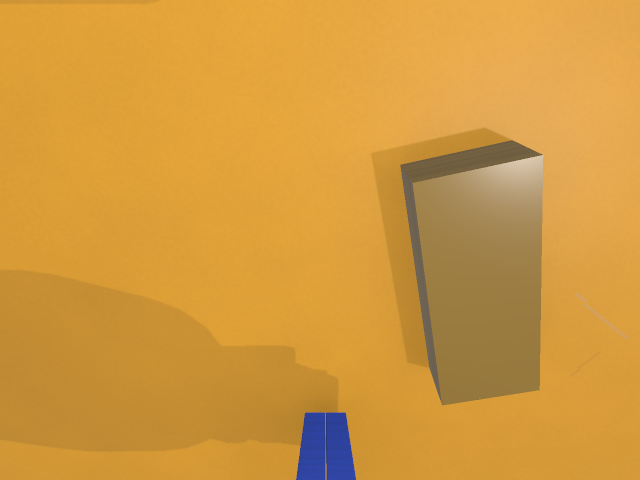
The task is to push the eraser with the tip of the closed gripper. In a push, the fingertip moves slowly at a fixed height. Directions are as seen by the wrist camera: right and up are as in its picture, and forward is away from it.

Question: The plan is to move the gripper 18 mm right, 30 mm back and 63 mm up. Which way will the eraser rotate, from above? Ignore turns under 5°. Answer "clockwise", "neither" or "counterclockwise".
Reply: clockwise

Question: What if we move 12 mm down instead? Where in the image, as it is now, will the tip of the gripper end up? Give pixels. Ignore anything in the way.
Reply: (325, 479)

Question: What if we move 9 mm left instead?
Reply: (293, 438)
